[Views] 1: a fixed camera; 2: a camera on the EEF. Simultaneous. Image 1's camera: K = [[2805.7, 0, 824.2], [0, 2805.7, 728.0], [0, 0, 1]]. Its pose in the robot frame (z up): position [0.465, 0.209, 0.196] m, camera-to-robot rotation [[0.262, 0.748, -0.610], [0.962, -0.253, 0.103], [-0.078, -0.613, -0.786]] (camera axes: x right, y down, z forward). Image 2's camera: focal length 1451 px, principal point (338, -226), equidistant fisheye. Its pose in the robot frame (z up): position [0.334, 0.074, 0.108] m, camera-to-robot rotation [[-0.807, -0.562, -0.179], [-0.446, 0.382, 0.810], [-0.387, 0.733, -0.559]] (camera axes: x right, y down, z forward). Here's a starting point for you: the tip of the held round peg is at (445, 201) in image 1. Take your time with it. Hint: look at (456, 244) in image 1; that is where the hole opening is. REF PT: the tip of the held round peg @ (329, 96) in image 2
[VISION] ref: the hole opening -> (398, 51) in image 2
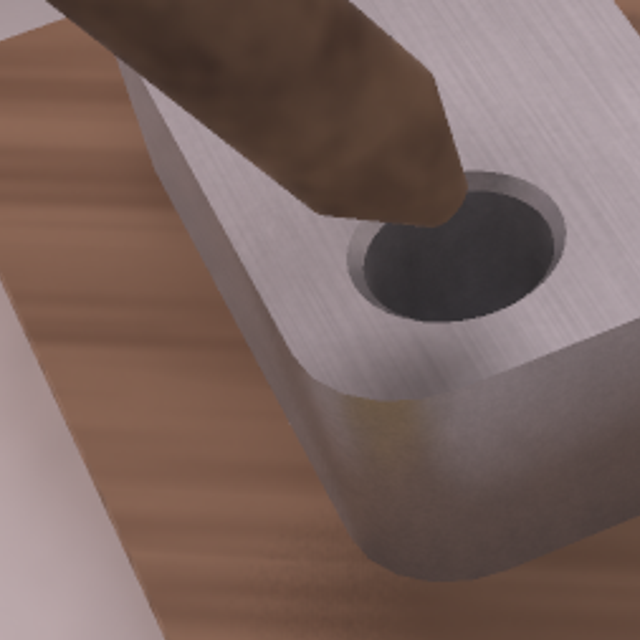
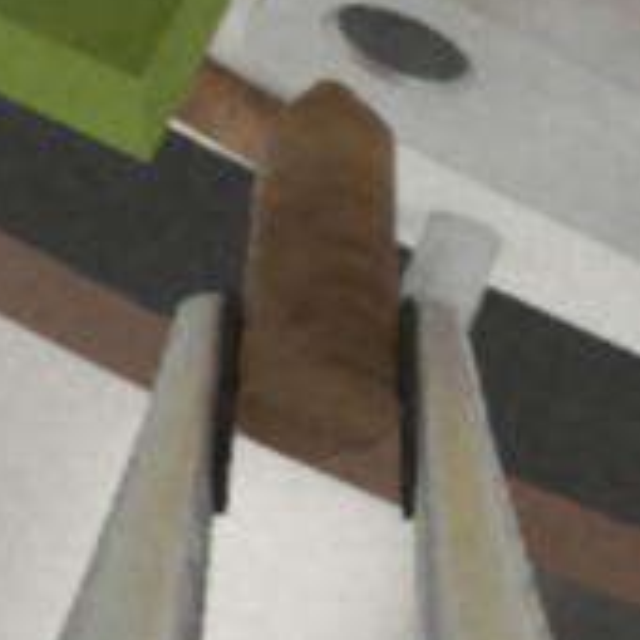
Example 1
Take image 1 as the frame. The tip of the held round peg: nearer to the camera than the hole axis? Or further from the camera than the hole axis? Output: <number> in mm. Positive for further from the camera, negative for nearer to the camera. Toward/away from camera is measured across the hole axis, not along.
-5.3

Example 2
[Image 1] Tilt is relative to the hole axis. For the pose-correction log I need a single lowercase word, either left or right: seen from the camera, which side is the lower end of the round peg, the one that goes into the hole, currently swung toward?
right

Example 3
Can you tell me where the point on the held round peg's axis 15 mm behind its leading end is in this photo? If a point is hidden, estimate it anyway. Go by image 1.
(310, 90)

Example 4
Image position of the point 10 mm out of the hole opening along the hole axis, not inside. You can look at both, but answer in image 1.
(434, 153)

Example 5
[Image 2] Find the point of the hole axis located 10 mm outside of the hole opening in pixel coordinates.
(364, 126)

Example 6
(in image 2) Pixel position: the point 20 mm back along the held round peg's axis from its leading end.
(324, 226)

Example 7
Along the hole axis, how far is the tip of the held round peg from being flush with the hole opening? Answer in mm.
9.2 mm

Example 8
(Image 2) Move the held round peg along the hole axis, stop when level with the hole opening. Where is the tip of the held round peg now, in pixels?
(361, 27)

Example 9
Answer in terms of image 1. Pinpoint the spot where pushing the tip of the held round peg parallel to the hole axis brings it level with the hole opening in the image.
(465, 286)

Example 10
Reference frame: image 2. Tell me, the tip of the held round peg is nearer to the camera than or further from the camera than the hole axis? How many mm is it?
1.9 mm nearer

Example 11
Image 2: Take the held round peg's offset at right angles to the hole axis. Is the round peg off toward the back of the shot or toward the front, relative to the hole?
Toward the front

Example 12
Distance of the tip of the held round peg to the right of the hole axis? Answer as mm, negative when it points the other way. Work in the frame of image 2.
-4.9
